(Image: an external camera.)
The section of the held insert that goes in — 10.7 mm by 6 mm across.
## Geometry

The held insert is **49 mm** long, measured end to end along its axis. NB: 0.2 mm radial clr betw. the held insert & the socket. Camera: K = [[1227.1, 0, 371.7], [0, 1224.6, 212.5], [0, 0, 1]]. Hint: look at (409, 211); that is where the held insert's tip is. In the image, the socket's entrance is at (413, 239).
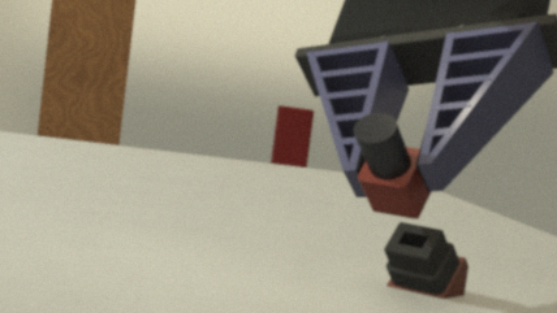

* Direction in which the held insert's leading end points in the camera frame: [0.27, 0.61, 0.74]

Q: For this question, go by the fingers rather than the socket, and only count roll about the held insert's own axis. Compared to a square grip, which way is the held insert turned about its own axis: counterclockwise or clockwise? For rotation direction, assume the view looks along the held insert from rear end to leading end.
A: Clockwise

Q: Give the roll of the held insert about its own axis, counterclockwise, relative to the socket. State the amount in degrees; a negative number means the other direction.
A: 2.1
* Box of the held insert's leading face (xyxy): [394, 203, 423, 219]

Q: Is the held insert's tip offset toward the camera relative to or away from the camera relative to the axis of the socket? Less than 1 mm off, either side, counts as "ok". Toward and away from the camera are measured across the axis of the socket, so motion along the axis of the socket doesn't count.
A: Away

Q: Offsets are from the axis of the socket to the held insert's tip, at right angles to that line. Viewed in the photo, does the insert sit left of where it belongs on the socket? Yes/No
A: No

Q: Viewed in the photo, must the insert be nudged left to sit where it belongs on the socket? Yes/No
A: Yes
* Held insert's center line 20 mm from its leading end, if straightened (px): (395, 176)

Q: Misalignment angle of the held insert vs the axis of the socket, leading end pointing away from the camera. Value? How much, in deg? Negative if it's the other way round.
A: 3.3

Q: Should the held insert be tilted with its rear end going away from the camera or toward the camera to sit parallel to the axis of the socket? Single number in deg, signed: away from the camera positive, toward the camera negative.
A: 3.3
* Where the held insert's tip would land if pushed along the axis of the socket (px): (417, 232)
